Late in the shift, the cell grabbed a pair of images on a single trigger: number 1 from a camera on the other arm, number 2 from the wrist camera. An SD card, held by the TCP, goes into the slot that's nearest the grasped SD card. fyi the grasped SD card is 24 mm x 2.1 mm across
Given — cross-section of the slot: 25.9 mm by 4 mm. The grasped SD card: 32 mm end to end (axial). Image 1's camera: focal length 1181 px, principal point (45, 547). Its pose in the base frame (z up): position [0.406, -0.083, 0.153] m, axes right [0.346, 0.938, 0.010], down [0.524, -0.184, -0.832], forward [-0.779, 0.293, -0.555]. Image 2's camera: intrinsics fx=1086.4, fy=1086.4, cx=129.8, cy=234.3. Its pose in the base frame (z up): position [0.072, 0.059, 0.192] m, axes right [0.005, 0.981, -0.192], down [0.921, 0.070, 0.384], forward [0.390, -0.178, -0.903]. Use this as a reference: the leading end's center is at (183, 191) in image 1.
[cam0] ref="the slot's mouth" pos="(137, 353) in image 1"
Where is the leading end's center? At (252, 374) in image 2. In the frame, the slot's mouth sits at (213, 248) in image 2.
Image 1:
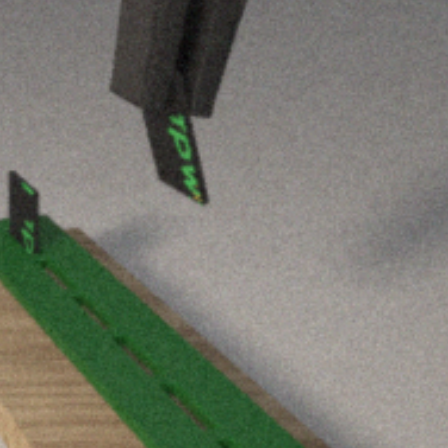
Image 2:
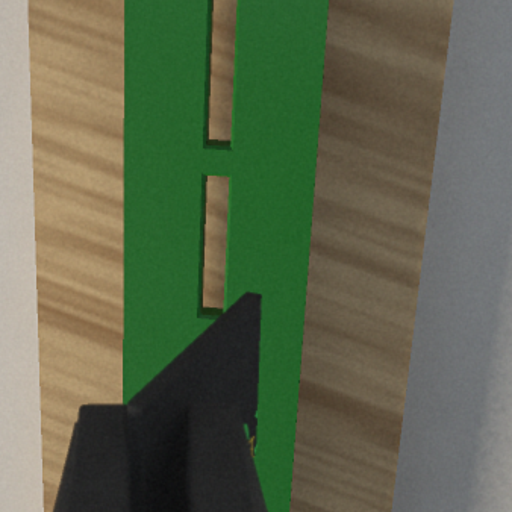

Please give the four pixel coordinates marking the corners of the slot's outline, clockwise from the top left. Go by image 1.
(111, 335), (125, 334), (164, 372), (150, 374)
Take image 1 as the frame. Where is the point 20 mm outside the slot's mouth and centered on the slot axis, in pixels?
(141, 281)
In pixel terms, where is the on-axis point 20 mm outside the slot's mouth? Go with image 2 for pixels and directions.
(198, 300)
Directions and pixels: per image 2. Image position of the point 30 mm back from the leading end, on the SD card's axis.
(144, 491)
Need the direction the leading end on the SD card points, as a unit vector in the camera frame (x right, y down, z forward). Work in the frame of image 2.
[0.49, -0.33, 0.81]
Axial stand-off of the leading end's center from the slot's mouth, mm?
41.8 mm
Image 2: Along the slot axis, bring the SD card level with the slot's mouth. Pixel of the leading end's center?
(274, 249)
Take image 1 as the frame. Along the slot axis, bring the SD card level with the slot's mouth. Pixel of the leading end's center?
(171, 347)
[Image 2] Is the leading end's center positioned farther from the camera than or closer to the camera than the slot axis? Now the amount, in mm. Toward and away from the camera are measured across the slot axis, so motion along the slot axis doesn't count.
Closer, 2.5 mm
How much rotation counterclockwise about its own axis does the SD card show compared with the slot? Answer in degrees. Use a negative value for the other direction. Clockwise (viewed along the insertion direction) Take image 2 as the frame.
1
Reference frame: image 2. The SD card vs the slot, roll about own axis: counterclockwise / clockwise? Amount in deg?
Counterclockwise, 1 degree
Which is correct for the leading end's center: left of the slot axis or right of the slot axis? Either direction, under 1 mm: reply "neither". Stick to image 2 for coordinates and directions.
Right
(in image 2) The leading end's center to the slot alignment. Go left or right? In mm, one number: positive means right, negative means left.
-9.9
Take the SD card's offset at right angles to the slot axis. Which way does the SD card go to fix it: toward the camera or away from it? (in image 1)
Toward the camera, 5.1 mm.
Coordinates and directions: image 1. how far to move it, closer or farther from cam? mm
closer, 5.1 mm
